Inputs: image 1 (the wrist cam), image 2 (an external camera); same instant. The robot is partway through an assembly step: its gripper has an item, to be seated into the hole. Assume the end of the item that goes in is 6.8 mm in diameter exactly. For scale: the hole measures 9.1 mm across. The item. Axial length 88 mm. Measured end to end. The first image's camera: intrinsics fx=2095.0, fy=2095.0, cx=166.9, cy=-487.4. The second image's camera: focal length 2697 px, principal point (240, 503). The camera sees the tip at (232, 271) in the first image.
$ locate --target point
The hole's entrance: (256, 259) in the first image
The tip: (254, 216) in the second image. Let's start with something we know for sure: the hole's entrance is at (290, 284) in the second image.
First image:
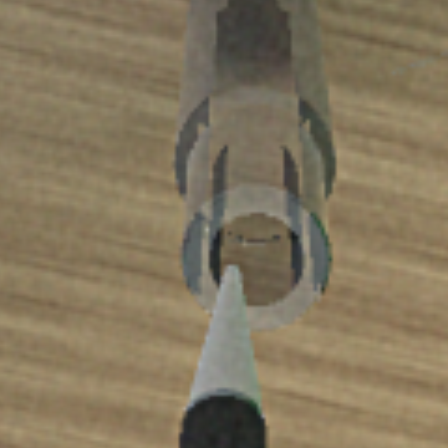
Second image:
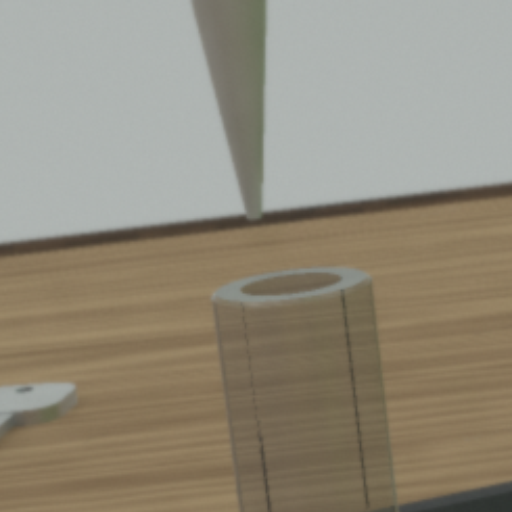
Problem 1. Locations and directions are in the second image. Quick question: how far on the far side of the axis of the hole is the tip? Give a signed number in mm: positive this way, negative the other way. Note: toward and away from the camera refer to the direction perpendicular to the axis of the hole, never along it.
1.1
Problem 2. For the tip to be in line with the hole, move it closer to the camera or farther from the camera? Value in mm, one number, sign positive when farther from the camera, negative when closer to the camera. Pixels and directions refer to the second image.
-1.1
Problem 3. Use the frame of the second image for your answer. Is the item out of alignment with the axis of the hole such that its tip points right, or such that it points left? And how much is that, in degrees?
0.5° left
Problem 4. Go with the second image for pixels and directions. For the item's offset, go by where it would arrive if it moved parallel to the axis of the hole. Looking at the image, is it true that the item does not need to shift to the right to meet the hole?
No
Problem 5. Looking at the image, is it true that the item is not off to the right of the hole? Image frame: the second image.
Yes
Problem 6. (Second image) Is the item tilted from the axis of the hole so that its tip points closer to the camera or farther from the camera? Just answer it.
farther
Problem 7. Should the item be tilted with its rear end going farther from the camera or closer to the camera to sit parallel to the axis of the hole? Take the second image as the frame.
farther
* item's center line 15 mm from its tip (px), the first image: (226, 376)
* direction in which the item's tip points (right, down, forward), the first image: [0.06, -0.25, 0.97]
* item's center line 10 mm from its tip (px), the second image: (241, 109)
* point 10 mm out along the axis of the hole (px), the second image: (277, 172)
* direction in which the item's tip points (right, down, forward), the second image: [0.11, 0.89, 0.45]
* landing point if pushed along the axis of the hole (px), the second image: (263, 285)
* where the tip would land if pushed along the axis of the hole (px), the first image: (232, 244)
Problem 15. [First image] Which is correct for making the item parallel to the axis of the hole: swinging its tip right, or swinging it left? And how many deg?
1.5° left
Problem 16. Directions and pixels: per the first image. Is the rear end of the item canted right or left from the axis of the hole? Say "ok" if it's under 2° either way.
ok
